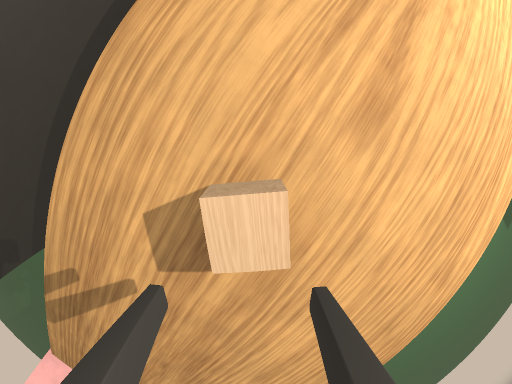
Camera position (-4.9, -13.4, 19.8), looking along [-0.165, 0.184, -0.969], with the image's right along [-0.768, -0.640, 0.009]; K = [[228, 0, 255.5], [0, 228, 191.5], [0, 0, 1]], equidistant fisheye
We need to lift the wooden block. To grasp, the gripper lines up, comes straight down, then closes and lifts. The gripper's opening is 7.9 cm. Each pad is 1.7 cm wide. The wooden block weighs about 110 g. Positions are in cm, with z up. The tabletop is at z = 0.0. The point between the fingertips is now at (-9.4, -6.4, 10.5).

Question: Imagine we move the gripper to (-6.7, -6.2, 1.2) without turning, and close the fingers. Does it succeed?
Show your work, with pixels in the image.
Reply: Open fingertips: (175, 213) and (263, 213)
Their height above the table: 1.2 cm
Way in: a finger hits the wooden block at (265, 219).
Answer: No

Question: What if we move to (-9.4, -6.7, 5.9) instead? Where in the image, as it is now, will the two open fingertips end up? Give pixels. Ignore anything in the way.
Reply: (188, 253) and (299, 253)

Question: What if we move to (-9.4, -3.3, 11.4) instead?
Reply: (140, 329) and (272, 339)

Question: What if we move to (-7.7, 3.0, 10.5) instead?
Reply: (101, 339) and (192, 358)

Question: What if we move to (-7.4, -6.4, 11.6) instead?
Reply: (127, 285) and (286, 294)

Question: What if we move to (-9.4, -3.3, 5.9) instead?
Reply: (166, 279) and (267, 283)

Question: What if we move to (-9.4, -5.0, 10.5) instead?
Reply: (155, 308) and (291, 313)
